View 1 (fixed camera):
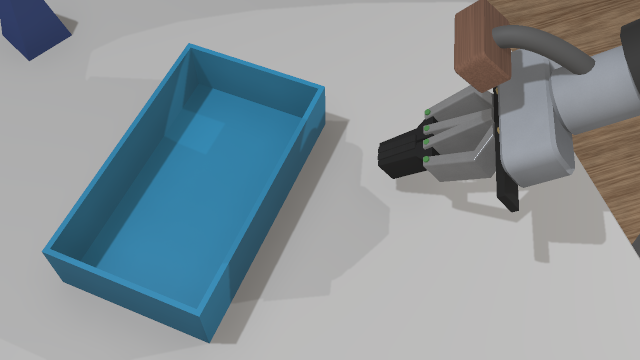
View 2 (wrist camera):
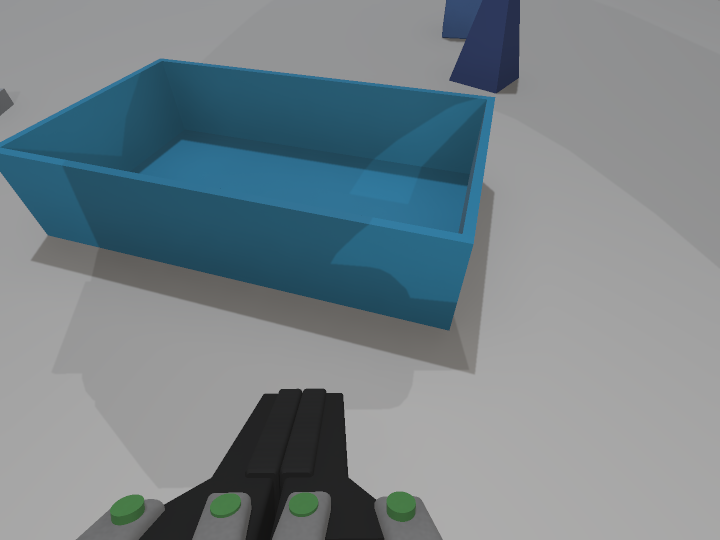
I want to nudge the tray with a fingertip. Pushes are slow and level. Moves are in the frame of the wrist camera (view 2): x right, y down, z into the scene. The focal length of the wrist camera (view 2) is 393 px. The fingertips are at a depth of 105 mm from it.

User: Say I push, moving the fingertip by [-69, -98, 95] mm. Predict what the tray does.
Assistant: It slides, and turns clockwise by about 20° (seen from above).
